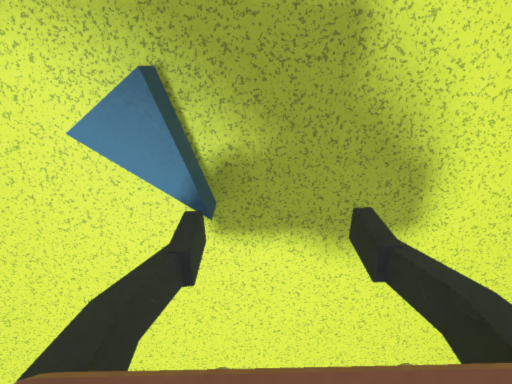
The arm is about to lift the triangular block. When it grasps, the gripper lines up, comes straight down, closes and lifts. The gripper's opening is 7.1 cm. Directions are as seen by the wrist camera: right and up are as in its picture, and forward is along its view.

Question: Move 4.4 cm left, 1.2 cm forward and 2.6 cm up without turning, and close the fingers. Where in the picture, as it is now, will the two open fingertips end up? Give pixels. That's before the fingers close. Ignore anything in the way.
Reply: [127, 175] and [260, 172]

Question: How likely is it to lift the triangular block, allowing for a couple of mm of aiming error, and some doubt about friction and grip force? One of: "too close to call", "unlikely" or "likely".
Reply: likely

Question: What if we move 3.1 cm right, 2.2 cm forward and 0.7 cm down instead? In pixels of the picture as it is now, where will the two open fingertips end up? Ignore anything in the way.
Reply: [266, 234] and [391, 232]

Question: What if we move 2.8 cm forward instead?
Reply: [213, 220] and [334, 218]

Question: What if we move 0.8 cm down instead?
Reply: [205, 244] and [350, 240]

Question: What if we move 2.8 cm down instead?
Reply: [205, 284] and [350, 281]

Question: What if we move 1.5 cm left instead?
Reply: [174, 226] and [319, 223]

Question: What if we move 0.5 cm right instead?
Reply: [215, 226] and [360, 223]
